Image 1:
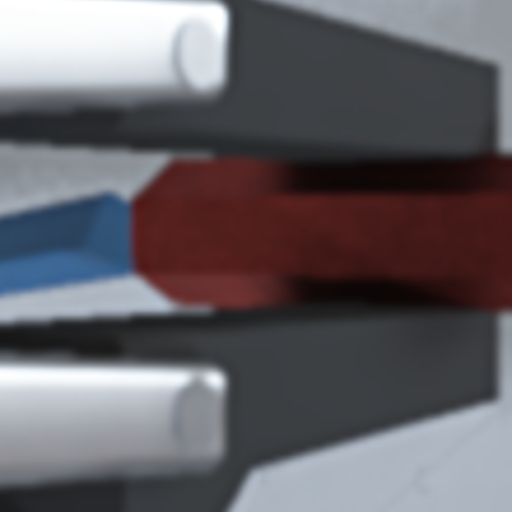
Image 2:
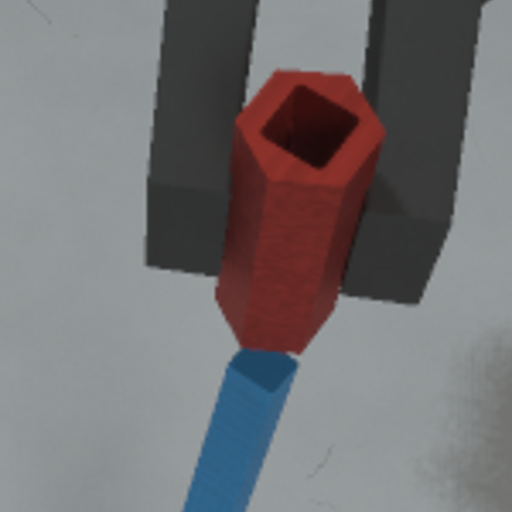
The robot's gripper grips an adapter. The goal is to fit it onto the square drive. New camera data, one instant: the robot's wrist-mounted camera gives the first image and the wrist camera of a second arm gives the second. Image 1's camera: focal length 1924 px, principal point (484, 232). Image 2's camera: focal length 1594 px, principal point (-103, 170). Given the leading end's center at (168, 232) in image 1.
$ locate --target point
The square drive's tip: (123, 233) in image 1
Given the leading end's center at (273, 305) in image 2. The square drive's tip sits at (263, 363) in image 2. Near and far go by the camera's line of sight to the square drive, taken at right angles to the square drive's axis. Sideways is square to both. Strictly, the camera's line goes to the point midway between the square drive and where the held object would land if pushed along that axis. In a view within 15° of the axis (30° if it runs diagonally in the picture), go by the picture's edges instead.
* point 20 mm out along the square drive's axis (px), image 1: (245, 210)
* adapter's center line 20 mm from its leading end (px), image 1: (355, 232)
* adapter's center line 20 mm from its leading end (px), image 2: (288, 231)
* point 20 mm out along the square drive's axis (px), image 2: (301, 250)
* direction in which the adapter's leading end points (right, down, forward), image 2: [0.13, 0.46, 0.88]
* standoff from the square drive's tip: 9.3 mm
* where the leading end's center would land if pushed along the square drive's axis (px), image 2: (257, 355)
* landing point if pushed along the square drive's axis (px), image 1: (114, 242)
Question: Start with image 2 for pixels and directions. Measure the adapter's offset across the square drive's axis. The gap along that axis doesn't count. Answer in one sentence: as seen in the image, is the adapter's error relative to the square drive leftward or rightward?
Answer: Its error is leftward.
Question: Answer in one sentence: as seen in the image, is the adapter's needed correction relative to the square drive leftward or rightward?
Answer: Its needed correction is rightward.
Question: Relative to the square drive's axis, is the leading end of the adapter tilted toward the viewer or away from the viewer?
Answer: away
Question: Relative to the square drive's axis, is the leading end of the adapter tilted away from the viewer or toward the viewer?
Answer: away
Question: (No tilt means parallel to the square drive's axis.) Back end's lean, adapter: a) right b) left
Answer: b
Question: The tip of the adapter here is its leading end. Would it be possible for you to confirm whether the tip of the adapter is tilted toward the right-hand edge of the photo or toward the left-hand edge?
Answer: It is tilted toward the right-hand edge.
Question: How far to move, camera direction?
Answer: 0.9 mm toward the camera.
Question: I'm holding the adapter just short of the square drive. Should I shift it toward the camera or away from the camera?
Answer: I should shift it toward the camera.
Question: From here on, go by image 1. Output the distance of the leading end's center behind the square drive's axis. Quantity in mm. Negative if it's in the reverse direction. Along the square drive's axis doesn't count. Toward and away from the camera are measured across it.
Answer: -1.1
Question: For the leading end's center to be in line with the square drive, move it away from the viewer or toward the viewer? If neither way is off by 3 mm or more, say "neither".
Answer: neither
